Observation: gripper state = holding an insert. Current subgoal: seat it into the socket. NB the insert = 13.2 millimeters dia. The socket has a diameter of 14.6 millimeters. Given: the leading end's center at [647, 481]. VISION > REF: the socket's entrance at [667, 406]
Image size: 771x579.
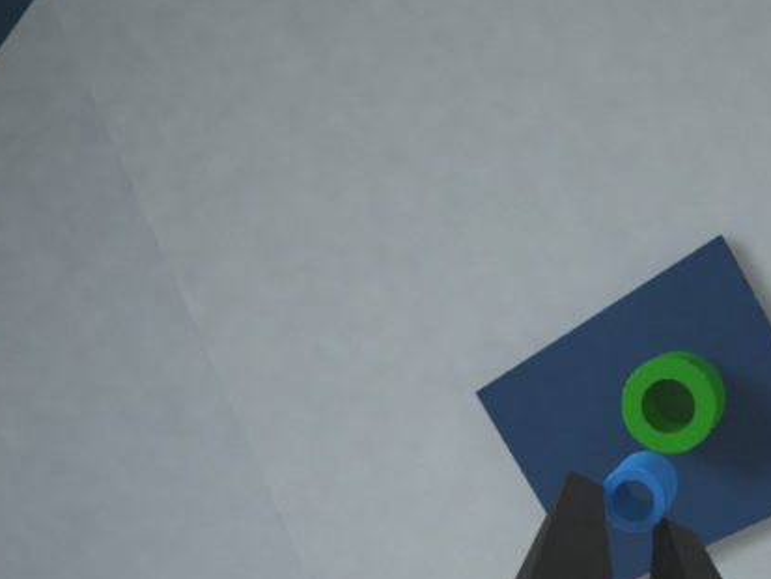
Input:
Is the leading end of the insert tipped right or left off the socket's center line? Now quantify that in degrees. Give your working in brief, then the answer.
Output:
Leading end at [647, 481]
10 mm back along its center line: [637, 494]
If it were straight, that would be at [635, 494]
The difference has a component of 2.7 px right
At about 4.87 px/mm, that's 2.7 / 4.87 = 0.6 mm
Its rear end leans asin(0.6 / 10) = 3° that way, so its leading end points left
=> 3° left
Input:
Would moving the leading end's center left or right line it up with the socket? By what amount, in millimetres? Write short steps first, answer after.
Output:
Leading end at [647, 481], socket at [667, 406]
Gap along the axis ≈ 42.4 mm
Pushed straight in, it lands at [685, 440]
Its miss has a component of 18.3 px right
Scale that way ≈ 3.73 px/mm
Offset = 18.3 / 3.73 = 4.9 mm
=> 4.9 mm left
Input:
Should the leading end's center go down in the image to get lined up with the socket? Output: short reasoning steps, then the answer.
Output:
Leading end at [647, 481], socket at [667, 406]
Gap along the axis ≈ 42.4 mm
Pushed straight in, it lands at [685, 440]
Its miss has a component of 32.5 px down in the image
Scale that way ≈ 3.73 px/mm
Offset = 32.5 / 3.73 = 8.7 mm
=> no
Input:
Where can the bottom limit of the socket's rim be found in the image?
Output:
[667, 433]
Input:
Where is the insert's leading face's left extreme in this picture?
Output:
[616, 479]
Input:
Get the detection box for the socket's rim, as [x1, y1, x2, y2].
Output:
[641, 379, 695, 433]
